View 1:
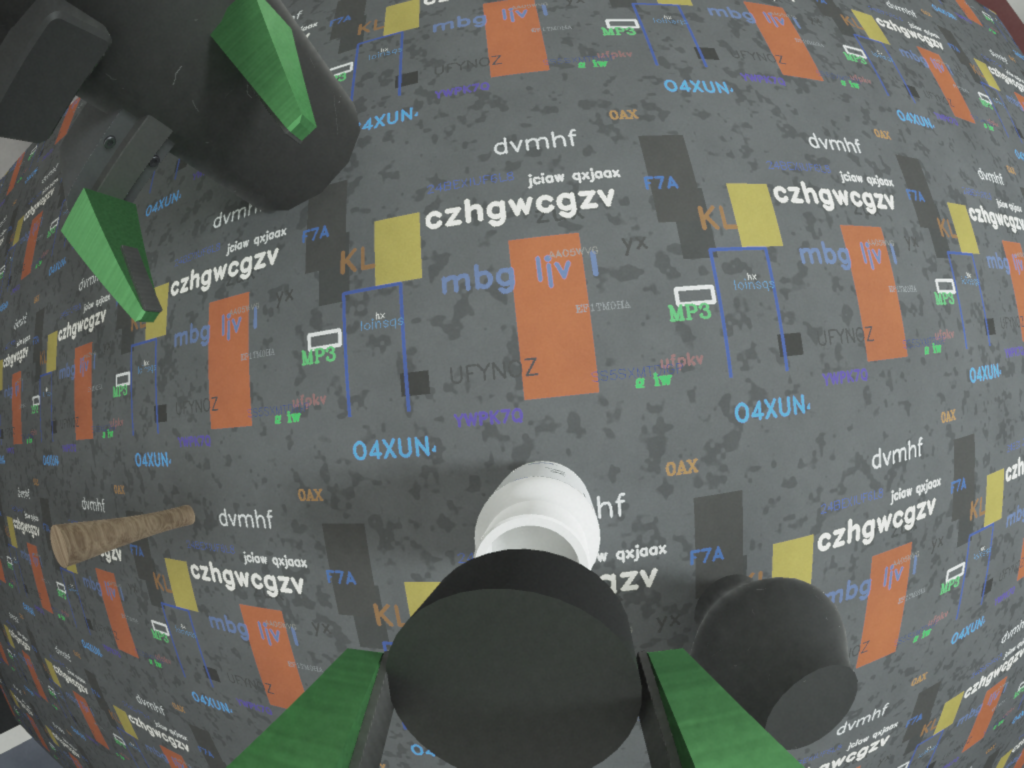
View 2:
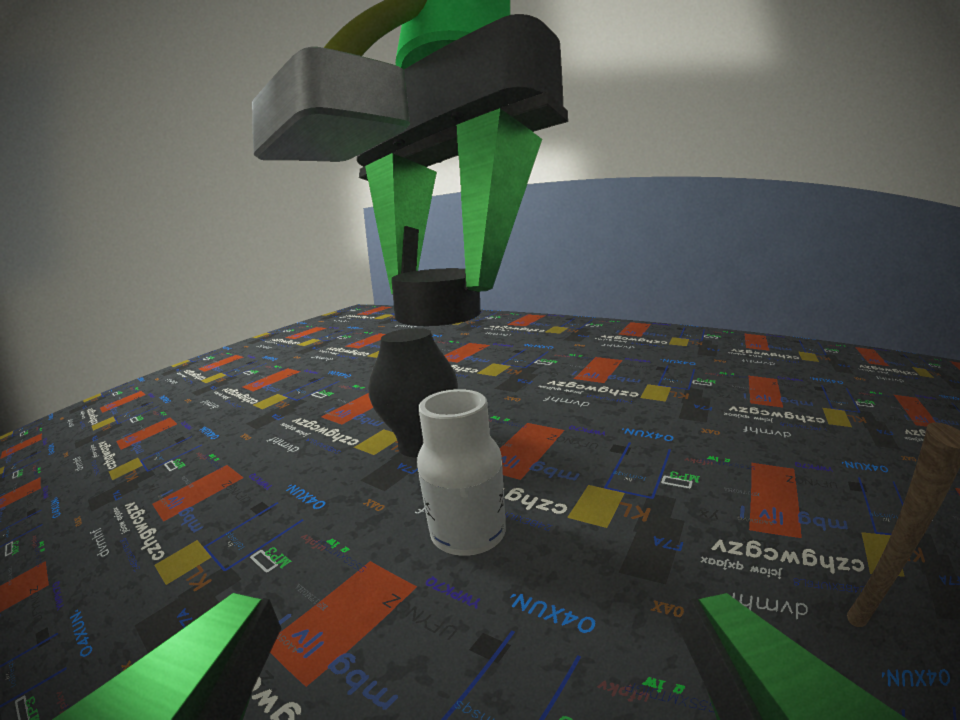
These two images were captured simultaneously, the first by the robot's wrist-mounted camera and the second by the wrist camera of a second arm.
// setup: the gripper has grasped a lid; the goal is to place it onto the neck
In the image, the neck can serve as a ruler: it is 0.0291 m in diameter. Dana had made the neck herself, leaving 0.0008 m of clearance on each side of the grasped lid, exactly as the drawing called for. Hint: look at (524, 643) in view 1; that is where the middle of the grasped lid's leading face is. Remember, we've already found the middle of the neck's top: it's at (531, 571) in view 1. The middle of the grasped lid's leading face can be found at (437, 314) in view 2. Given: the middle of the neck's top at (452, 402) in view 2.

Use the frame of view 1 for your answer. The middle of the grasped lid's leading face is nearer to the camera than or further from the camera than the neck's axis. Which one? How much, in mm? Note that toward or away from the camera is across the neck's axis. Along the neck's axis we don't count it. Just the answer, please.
nearer, 2 mm
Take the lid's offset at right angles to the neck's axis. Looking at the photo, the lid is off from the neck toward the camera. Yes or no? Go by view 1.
Yes
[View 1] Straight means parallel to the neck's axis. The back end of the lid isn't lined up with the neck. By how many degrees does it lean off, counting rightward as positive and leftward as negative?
-3°
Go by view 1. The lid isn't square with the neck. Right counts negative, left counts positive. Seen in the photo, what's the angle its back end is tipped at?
3°
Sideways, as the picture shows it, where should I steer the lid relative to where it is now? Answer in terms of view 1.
Further left
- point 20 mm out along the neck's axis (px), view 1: (524, 606)
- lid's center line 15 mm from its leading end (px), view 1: (509, 696)
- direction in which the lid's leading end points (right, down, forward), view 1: [0.15, 0.05, 0.99]
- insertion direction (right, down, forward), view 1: [0.10, 0.05, 0.99]
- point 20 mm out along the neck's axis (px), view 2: (447, 357)
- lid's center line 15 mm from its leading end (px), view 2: (435, 277)
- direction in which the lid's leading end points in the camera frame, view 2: [0.04, 0.94, 0.35]
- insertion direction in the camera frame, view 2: [0.08, 0.95, 0.32]
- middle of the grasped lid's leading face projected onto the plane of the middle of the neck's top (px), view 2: (447, 402)
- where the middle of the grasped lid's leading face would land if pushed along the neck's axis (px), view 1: (537, 565)
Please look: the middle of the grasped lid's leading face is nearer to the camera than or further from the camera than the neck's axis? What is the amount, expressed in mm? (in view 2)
0 mm
